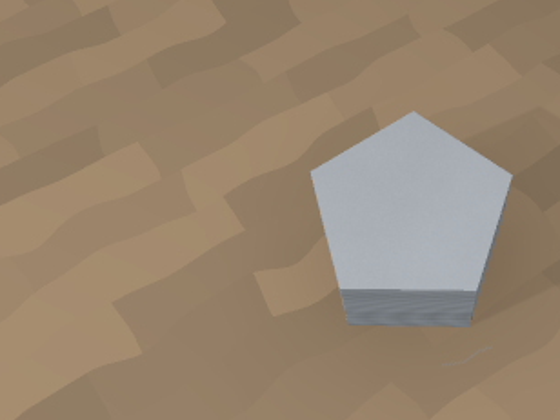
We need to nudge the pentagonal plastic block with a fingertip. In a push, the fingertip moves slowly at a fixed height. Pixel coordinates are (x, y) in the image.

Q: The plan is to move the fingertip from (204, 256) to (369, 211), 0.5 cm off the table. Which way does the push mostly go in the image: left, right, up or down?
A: right

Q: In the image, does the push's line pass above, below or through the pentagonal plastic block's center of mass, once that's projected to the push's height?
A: Above it

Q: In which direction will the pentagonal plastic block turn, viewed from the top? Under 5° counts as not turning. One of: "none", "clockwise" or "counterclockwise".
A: clockwise
